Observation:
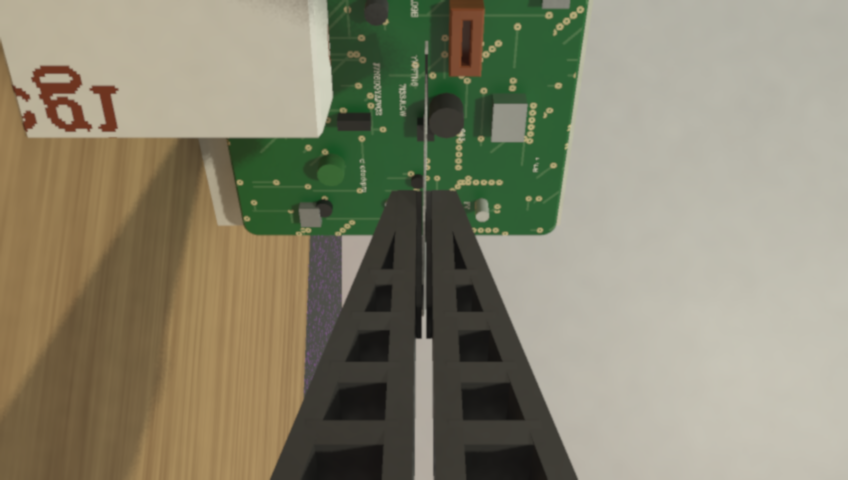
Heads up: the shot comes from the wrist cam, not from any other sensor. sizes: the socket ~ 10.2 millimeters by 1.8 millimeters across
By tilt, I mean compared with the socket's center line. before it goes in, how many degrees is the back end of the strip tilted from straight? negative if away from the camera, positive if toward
-11.5°
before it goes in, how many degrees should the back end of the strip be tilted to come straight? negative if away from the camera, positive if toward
+11.5°
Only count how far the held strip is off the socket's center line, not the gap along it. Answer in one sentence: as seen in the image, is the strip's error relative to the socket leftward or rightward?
Its error is leftward.
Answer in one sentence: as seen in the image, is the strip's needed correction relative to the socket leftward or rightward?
Its needed correction is rightward.
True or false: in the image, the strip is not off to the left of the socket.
False
